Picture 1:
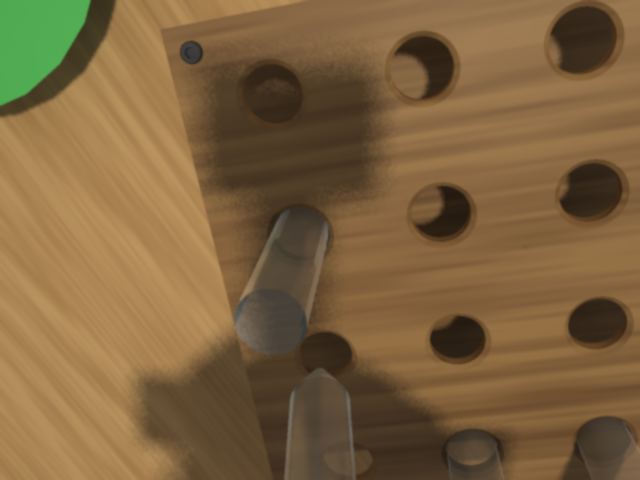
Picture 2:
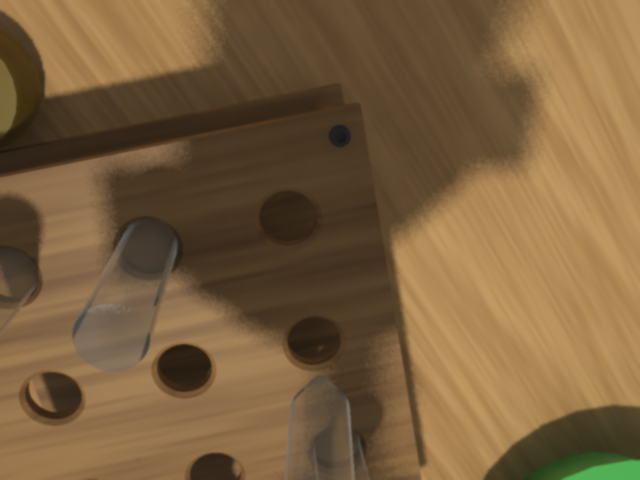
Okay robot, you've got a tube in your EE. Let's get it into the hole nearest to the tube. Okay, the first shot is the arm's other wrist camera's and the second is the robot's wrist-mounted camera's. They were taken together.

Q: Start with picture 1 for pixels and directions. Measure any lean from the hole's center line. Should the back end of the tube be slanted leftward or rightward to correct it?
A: It should be slanted leftward.
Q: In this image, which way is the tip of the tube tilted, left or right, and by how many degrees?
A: Left, 5 degrees
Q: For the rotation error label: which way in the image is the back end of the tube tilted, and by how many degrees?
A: Right, 5°
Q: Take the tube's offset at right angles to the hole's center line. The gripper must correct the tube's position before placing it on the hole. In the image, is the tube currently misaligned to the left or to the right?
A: To the left
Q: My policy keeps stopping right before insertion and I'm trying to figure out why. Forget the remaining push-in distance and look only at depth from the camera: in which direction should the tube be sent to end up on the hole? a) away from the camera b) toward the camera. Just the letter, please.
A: a
